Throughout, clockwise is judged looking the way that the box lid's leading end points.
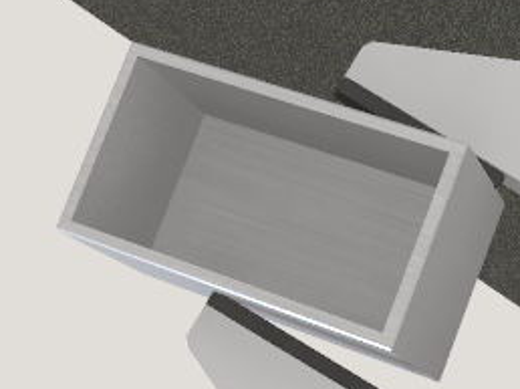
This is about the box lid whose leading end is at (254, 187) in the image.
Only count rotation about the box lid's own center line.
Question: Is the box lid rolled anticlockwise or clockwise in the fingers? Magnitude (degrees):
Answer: 9.1 deg clockwise
